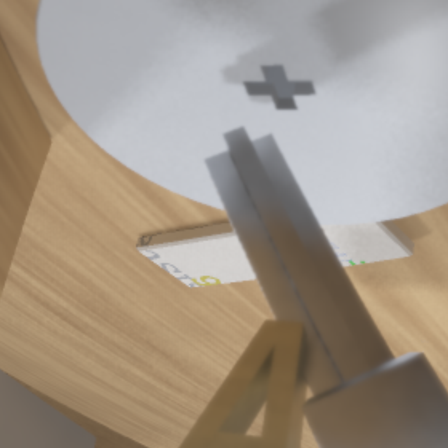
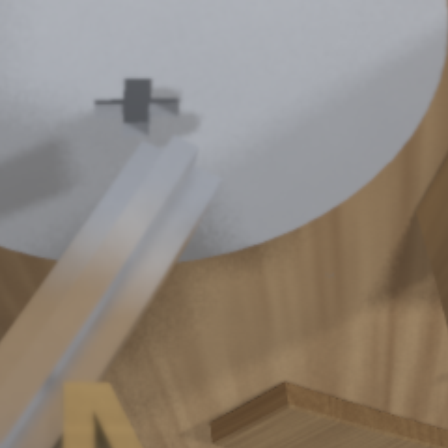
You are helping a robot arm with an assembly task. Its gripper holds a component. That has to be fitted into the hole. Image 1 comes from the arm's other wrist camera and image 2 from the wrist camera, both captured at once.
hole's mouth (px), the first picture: x=279, y=88
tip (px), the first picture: x=239, y=153
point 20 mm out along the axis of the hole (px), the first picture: x=254, y=220
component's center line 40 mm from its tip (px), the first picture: x=379, y=424
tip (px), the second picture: x=180, y=167
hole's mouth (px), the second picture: x=136, y=108
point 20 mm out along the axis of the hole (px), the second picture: x=147, y=257
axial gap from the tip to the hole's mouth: 10 mm
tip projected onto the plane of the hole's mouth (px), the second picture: x=172, y=100
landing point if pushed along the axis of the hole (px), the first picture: x=253, y=93
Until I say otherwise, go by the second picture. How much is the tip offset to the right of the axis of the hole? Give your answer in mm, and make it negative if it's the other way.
4
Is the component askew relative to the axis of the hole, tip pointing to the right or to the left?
right
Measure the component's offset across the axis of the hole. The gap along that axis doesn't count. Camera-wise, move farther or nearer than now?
Farther
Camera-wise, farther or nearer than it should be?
Nearer
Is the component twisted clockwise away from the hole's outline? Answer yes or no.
Yes
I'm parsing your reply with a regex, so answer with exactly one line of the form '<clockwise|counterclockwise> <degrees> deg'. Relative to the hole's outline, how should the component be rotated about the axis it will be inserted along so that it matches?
counterclockwise 5 deg
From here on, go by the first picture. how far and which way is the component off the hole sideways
3 mm left
